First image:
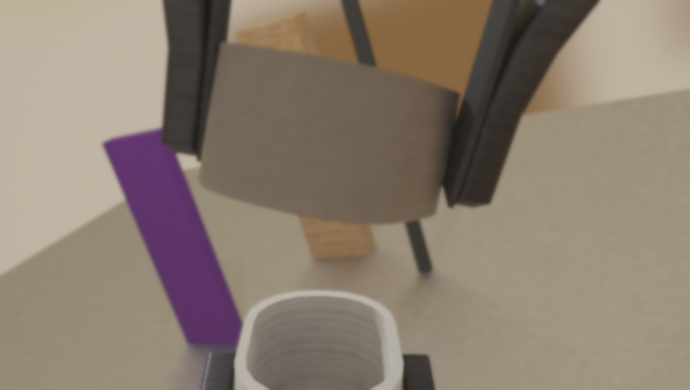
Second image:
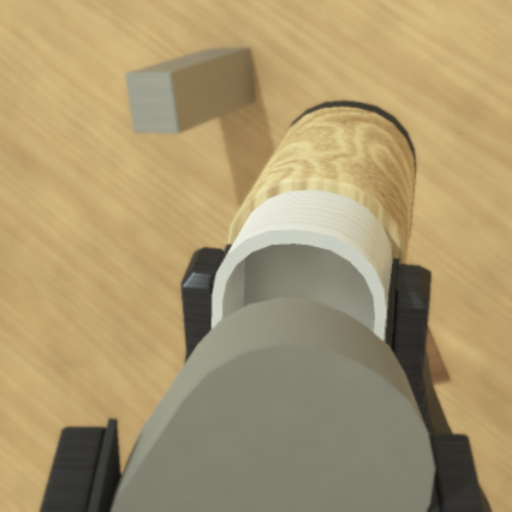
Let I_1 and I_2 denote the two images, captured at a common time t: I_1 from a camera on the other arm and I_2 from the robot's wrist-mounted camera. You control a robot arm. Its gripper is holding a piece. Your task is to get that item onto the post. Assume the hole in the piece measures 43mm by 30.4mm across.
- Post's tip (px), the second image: (296, 344)
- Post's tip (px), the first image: (319, 339)
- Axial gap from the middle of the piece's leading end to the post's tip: 29.0 mm
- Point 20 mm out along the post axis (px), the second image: (277, 402)
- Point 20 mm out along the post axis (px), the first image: (322, 241)
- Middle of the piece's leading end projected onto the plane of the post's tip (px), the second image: (296, 355)
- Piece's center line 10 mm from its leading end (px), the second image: (267, 477)
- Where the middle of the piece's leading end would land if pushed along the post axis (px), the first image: (320, 345)
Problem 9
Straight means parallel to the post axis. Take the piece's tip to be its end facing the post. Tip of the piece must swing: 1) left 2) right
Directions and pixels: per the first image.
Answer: 2
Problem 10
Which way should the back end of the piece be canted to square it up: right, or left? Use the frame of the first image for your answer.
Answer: It should be canted left.
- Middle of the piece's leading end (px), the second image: (267, 447)
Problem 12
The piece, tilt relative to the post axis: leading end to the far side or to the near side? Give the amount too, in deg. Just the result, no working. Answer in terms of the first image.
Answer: Near side, 10°
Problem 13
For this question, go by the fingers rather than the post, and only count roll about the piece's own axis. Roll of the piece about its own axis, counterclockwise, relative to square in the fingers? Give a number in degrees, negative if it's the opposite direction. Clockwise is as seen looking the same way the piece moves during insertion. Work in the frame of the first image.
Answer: -31
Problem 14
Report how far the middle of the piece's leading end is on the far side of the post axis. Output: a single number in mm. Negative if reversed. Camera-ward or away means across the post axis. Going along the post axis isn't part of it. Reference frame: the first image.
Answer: -2.2
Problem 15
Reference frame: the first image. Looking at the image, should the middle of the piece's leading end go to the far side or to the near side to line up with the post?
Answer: Far side
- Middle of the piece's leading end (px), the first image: (324, 197)
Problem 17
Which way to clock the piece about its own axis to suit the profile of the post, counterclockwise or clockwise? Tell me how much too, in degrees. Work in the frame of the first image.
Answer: Counterclockwise, 30°
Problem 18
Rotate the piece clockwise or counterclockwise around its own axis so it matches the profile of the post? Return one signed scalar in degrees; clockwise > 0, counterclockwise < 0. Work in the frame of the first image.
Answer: -30
